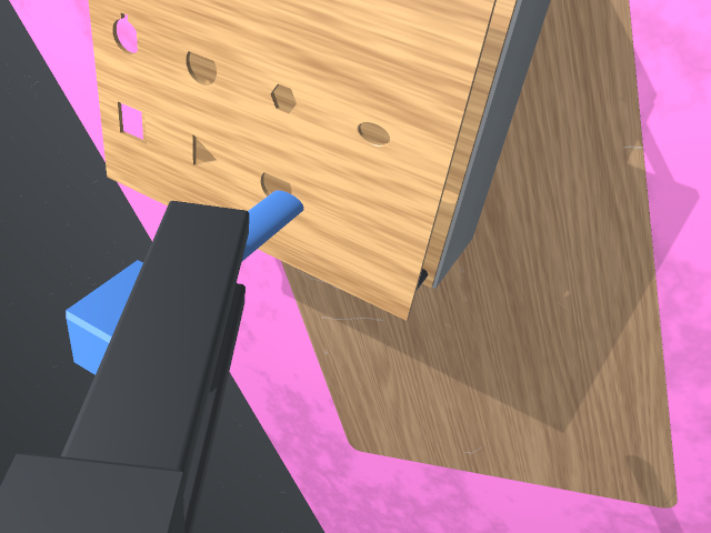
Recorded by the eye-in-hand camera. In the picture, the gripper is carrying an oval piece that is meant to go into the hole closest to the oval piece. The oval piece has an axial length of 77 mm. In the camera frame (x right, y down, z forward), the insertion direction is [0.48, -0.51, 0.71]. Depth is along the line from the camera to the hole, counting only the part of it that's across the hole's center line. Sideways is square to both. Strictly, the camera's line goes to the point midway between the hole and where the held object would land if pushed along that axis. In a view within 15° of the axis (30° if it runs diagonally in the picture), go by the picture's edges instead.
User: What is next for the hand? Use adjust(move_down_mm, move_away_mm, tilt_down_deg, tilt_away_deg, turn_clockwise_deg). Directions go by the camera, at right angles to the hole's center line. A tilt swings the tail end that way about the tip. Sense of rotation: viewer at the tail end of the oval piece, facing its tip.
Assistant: adjust(0.4, 0.5, 0, 0, 0)
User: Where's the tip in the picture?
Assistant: [287, 201]
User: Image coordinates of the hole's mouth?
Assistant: [373, 134]
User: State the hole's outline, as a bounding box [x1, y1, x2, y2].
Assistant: [357, 122, 389, 145]
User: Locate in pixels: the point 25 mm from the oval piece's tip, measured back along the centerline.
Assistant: [237, 241]
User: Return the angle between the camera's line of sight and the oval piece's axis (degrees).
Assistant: 44
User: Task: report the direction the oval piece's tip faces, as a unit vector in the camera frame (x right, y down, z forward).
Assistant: [0.49, -0.51, 0.71]
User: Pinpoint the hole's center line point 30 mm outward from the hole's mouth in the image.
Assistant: [331, 167]
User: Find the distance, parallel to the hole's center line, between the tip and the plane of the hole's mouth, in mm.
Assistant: 56.6 mm
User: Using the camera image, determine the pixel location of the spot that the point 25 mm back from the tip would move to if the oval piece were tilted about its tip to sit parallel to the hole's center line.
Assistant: [237, 241]
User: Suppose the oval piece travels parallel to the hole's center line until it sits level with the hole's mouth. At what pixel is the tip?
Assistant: [373, 132]
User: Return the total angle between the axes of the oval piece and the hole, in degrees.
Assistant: 0
